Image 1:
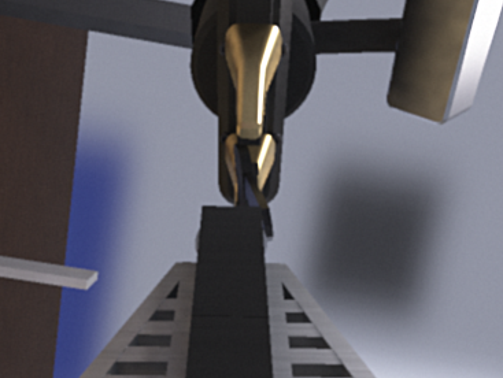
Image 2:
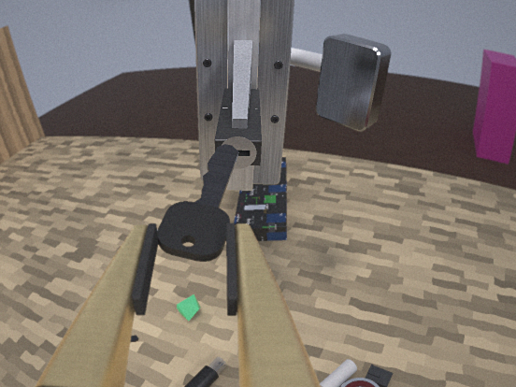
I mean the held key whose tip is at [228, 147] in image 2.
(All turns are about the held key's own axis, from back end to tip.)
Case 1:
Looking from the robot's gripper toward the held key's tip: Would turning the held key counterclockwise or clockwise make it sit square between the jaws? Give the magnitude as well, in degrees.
Counterclockwise, 5°
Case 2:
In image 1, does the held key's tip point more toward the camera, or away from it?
Toward
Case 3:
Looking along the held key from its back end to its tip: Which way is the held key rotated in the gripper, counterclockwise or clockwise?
Clockwise
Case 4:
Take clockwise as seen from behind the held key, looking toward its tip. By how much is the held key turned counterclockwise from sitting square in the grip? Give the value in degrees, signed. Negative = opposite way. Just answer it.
-5
